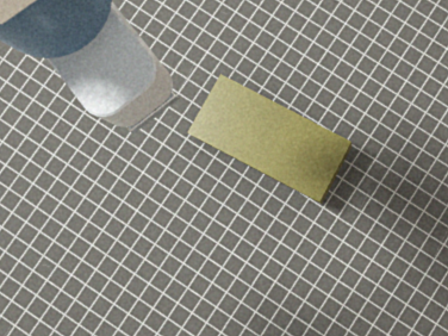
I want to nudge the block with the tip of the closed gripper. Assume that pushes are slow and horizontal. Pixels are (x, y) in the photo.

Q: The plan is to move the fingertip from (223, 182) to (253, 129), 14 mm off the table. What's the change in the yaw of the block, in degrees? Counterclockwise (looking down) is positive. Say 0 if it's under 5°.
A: -27
